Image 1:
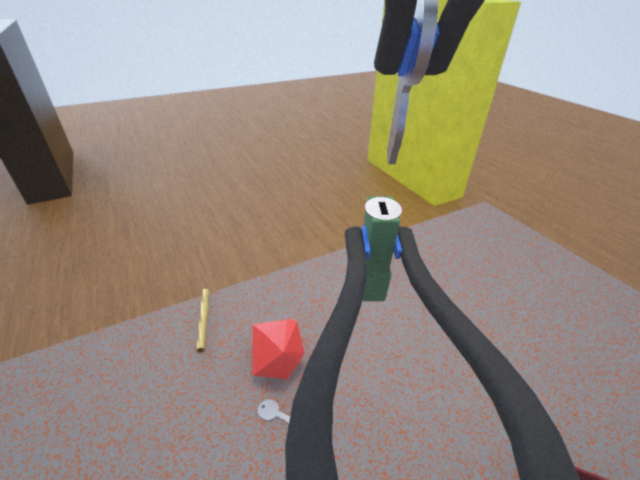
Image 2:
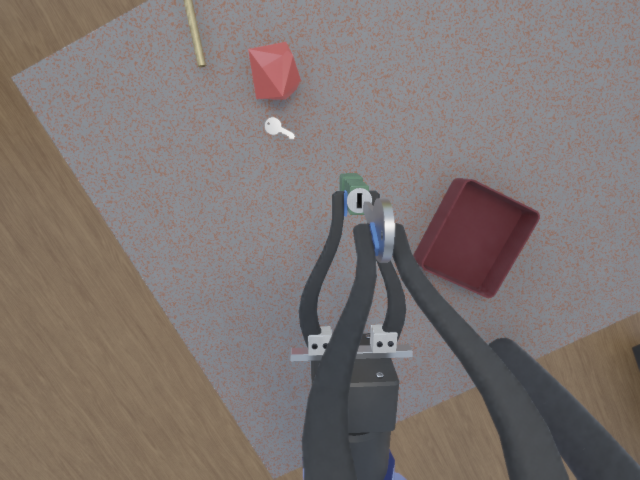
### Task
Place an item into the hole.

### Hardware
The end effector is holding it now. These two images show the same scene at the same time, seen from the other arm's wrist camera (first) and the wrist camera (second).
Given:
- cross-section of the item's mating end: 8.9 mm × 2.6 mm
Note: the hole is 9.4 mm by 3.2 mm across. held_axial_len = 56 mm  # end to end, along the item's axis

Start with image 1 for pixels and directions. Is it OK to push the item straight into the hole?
Yes. It's lined up and straight, so slide it straight in.
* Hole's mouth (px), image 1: (383, 208)
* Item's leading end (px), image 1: (391, 162)
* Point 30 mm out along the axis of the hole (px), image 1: (395, 141)
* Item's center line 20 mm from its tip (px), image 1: (400, 110)
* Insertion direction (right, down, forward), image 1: [-0.02, 0.74, 0.68]
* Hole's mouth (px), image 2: (359, 200)
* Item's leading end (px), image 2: (365, 208)
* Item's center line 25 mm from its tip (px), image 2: (374, 219)
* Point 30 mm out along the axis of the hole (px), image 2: (368, 212)
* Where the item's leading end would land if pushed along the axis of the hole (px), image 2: (359, 200)
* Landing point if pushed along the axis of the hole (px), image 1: (383, 208)
